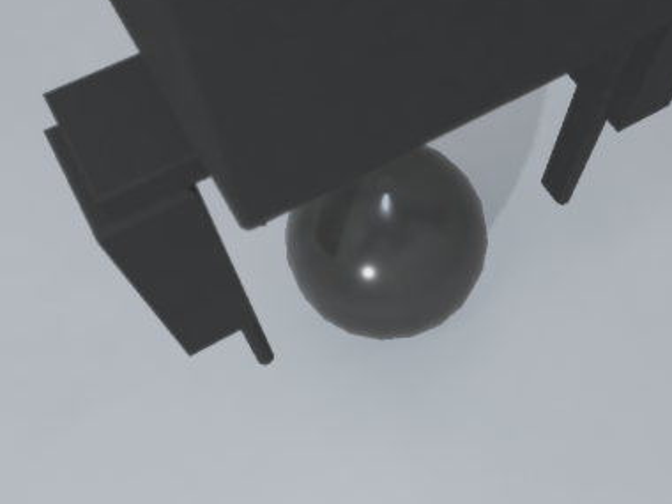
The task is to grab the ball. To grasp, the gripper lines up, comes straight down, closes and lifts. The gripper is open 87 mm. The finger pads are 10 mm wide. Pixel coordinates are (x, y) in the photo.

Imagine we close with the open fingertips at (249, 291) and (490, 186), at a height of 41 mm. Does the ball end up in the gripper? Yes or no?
Yes
